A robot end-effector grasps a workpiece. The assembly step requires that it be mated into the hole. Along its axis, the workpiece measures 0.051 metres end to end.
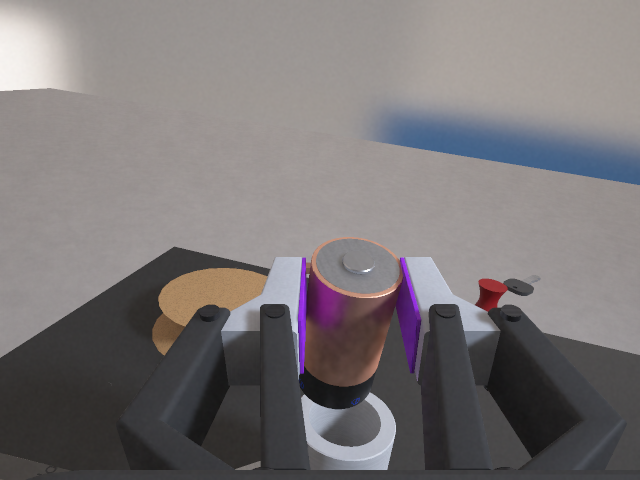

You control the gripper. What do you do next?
Tilt the workpiece's tail end 2° to the left and 14° away from the viewer, pivoting on its leading end. Shift the workpiece 0.60 cm to the right and 0.60 cm away from the viewer. Then slide it straight in.
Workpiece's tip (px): (334, 376)
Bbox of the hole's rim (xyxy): [309, 392, 380, 446]
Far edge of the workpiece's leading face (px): (340, 347)
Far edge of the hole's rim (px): (348, 393)
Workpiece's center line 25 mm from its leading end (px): (345, 325)
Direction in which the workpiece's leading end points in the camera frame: [-0.11, 0.80, 0.59]
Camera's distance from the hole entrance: 18.4 cm
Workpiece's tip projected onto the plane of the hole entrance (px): (326, 426)
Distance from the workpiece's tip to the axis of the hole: 0.85 cm
